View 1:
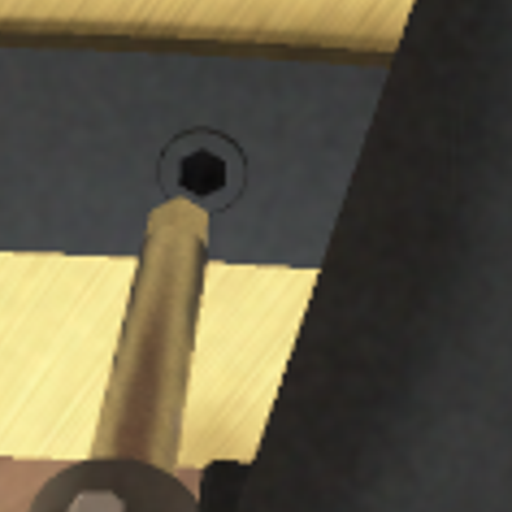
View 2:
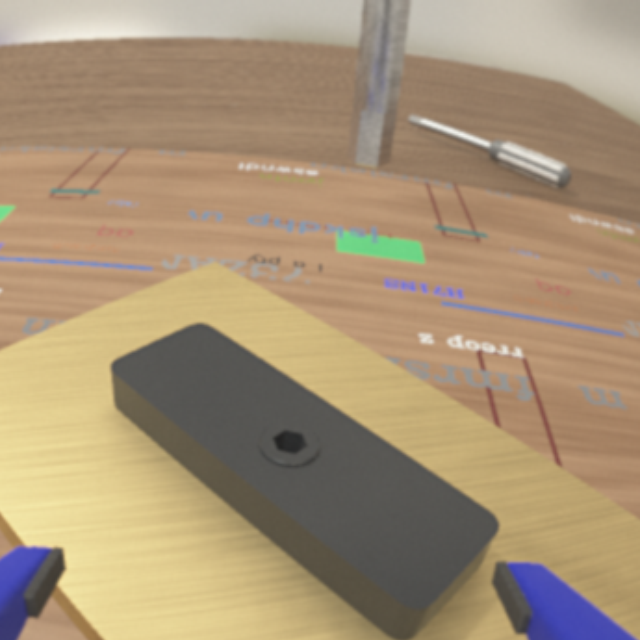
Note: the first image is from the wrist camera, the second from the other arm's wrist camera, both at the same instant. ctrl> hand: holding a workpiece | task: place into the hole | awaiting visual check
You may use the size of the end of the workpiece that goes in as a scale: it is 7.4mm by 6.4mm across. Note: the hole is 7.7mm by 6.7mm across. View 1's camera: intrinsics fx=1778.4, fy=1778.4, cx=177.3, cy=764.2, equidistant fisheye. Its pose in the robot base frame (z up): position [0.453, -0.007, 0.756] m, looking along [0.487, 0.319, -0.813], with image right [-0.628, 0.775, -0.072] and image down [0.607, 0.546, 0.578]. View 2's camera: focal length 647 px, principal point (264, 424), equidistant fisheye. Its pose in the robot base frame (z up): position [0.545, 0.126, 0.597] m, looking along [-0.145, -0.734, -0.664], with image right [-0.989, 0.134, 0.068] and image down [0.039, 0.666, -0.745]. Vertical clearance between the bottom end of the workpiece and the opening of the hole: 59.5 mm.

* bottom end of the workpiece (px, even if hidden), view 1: (179, 225)
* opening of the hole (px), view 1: (202, 173)
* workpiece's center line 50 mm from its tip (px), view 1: (140, 421)
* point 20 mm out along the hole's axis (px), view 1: (193, 214)
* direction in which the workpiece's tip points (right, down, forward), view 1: [0.07, -0.61, 0.79]
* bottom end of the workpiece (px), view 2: (368, 161)
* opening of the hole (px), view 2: (290, 441)
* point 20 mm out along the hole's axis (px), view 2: (299, 366)
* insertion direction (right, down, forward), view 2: [-0.07, 0.74, 0.66]
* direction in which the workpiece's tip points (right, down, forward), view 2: [-0.04, 0.73, 0.69]
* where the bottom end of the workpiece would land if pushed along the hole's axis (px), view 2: (326, 420)
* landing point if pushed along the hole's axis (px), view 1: (209, 100)

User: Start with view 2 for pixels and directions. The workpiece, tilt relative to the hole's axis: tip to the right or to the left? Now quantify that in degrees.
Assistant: right, 1°

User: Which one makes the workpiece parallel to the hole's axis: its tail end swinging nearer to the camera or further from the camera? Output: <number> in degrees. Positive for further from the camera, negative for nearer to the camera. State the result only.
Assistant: 2

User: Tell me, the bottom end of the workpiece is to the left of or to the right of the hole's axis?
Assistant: right

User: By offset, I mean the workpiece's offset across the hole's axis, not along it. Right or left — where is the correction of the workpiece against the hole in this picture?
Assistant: Left

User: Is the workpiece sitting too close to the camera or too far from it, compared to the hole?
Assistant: Too far

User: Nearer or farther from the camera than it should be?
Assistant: farther
